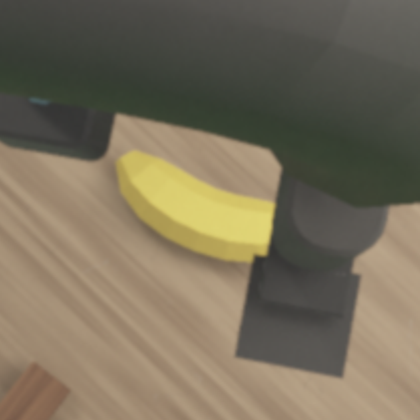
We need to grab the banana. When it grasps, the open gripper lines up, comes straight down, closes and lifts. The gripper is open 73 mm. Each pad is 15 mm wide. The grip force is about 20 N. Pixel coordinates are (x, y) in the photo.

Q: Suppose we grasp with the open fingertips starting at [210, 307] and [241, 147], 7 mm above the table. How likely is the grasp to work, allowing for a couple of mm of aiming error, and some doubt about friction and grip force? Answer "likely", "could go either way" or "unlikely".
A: likely
